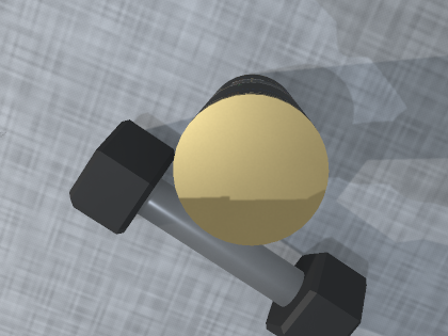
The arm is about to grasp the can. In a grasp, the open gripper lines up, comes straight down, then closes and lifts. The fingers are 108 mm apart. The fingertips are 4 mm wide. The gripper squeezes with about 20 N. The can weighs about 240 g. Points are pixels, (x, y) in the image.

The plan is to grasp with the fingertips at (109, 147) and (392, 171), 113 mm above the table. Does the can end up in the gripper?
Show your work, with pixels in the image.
Way in: clear.
The fingers overlap it by 21 mm from their tips.
Width at the pads: 52 mm
Once gripped, the pads press on it head-on.
Weight: about 240 g
Center of mass: (251, 138), 0 mm horizontally from the middle of where it's gripped
The pads can hold that.
Answer: Yes.
